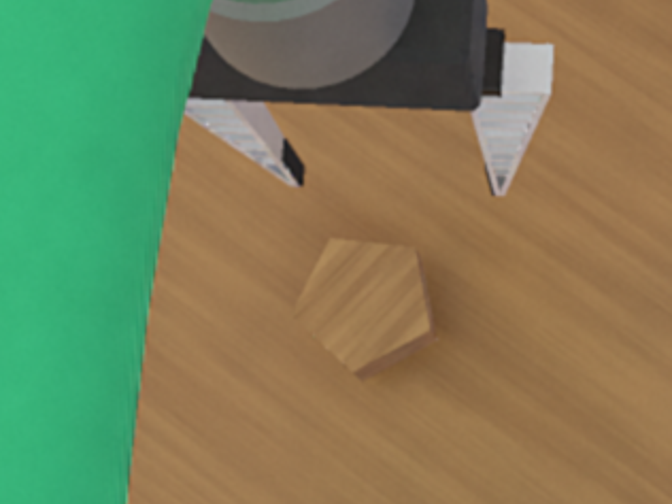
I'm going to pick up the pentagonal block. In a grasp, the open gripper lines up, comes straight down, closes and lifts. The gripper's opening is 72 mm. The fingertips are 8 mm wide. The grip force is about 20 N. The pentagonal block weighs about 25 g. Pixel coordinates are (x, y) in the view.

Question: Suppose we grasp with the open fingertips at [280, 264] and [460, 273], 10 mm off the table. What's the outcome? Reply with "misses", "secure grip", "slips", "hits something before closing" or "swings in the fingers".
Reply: secure grip
